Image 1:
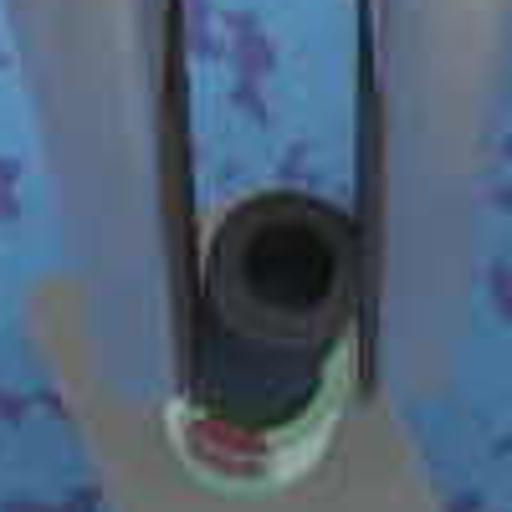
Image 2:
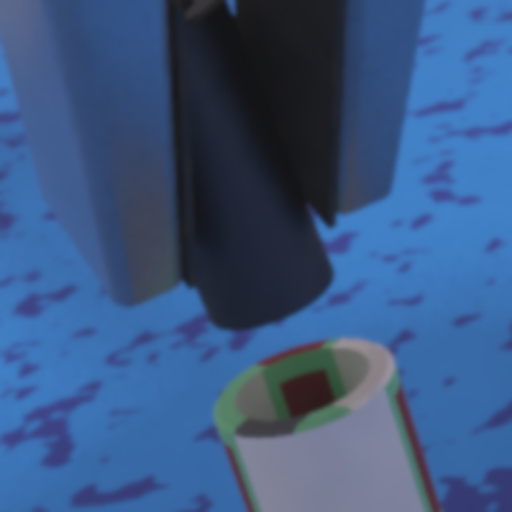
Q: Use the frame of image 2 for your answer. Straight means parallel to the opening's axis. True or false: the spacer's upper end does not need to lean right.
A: false
